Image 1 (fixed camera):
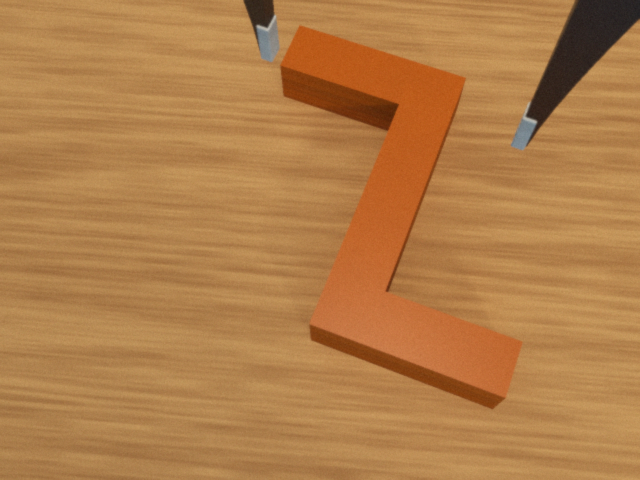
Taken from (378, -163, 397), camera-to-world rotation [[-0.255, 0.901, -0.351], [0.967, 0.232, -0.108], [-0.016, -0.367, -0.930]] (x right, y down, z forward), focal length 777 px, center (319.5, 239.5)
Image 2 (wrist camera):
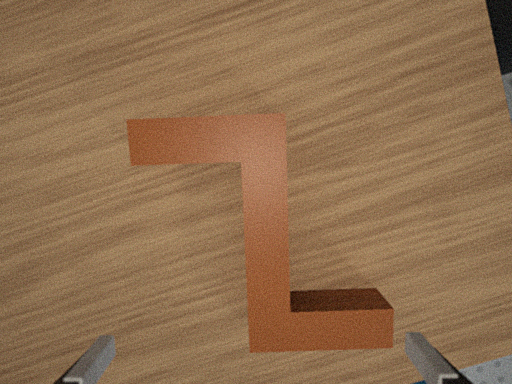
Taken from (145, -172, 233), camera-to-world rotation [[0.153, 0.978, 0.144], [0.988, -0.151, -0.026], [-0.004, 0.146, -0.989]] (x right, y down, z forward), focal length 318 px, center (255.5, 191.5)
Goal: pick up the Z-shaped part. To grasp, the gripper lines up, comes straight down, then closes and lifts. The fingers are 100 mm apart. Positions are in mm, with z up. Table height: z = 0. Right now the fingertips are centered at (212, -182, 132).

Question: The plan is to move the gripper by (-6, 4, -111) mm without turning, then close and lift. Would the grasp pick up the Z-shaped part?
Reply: Yes.

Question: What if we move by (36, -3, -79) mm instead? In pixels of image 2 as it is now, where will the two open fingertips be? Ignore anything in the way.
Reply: (181, 318) and (345, 316)
